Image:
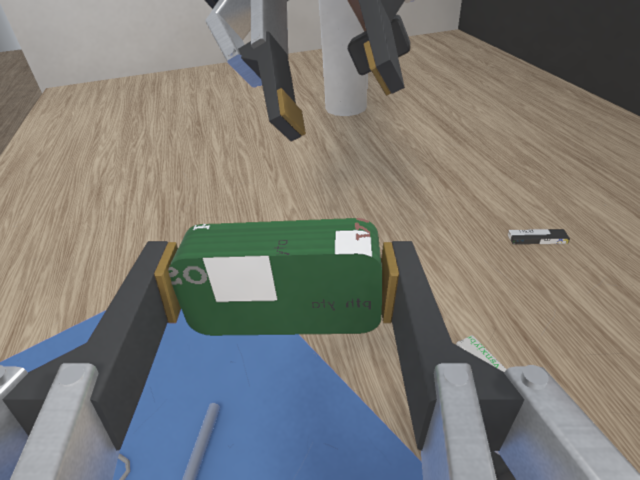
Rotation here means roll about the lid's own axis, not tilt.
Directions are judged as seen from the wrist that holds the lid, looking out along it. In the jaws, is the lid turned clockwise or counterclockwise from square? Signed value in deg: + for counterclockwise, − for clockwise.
5.1

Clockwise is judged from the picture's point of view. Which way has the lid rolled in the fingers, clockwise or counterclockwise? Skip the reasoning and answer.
counterclockwise

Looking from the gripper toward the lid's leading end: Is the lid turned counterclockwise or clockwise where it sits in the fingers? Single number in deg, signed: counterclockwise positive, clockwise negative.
5.1

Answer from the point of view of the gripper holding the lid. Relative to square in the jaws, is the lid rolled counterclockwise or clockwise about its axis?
counterclockwise
